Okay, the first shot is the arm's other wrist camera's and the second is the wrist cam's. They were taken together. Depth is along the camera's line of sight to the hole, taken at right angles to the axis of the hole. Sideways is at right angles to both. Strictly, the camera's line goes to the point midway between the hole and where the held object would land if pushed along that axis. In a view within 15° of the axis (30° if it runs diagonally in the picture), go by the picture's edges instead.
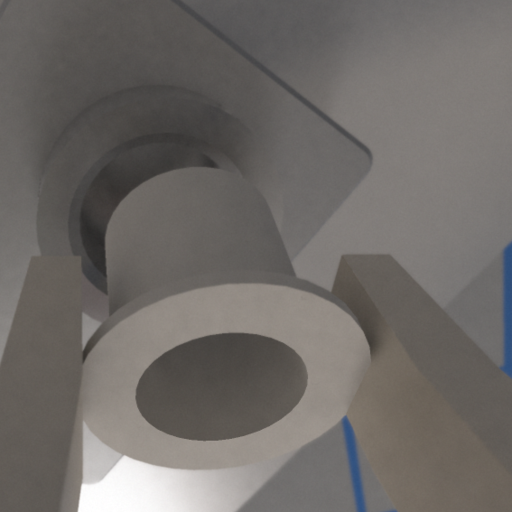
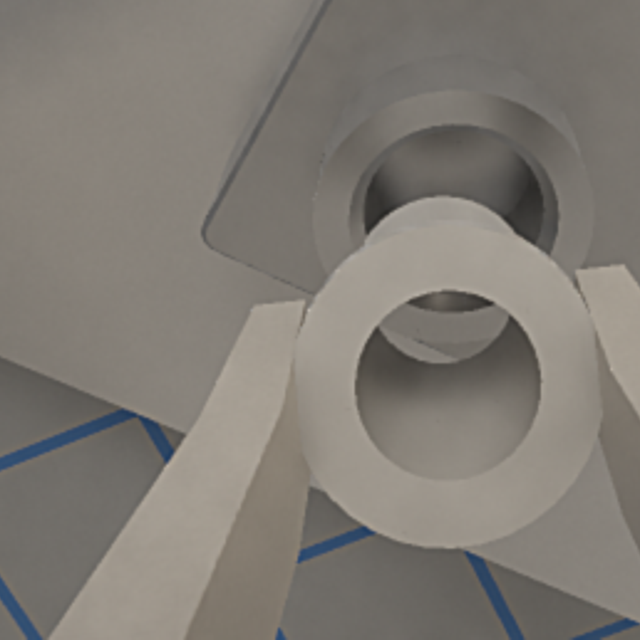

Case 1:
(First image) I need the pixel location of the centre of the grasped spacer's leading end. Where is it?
x=188, y=240
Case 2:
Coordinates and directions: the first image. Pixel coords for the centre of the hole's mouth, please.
x=160, y=226
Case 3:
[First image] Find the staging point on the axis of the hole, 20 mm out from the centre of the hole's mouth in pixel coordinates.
x=180, y=276
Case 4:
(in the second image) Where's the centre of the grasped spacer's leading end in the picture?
x=442, y=289
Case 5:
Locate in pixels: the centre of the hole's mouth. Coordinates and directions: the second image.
x=454, y=220
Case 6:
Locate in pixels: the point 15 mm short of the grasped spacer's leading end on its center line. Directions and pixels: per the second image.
x=445, y=333
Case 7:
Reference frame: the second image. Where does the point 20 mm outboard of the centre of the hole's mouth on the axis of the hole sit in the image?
x=460, y=306
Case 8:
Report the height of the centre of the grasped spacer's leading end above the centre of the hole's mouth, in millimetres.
12.6
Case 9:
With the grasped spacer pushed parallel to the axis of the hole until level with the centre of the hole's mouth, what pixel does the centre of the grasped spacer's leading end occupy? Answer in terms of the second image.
x=440, y=236
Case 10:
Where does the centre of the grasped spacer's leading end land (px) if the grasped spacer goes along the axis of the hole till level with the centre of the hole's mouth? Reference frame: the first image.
x=174, y=212
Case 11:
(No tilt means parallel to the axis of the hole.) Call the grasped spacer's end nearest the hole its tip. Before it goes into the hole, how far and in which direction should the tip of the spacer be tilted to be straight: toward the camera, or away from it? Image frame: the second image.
16° toward the camera
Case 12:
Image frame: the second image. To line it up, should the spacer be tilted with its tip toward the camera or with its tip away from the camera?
Tilt it 16° with its tip toward the camera.
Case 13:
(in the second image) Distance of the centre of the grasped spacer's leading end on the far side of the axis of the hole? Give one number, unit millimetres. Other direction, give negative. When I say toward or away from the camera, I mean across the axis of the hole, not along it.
2.5
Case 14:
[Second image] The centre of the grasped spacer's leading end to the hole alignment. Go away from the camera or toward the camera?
toward
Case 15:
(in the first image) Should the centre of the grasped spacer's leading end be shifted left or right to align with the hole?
left
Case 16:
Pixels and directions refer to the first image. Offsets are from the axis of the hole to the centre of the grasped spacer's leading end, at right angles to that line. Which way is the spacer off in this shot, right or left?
It's off to the right.
